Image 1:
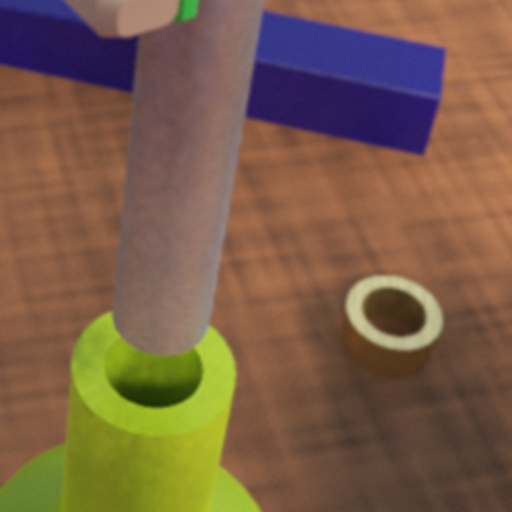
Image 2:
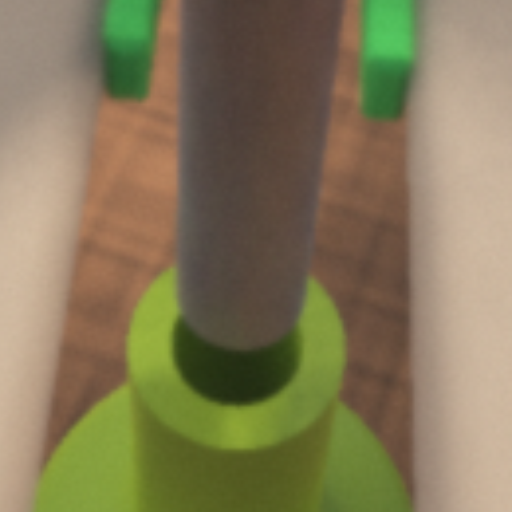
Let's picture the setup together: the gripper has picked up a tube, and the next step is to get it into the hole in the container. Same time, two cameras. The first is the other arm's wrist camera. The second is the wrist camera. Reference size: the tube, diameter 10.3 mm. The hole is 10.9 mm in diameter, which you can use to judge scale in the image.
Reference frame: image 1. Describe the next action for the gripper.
It's lined up and straight, so slide it straight in.
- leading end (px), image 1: x=160, y=316
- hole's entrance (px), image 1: x=153, y=367
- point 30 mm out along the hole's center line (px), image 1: x=180, y=167
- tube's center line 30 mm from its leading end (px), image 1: x=189, y=99
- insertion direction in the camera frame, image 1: [-0.07, 0.76, 0.65]
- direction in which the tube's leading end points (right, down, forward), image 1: [-0.07, 0.76, 0.64]
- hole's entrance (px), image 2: x=236, y=343
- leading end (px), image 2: x=240, y=289
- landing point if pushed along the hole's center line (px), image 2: x=237, y=343
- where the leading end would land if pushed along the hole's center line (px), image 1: x=153, y=367
